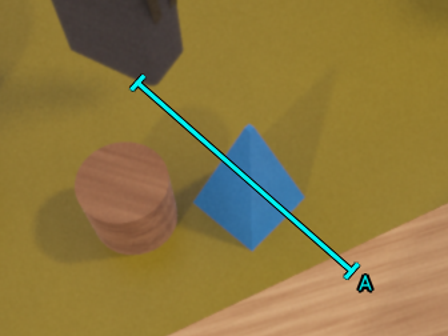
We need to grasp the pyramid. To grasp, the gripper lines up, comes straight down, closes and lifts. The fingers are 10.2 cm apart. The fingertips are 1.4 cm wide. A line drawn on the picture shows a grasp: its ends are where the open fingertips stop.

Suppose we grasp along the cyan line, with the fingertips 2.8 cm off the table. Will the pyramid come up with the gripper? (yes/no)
yes
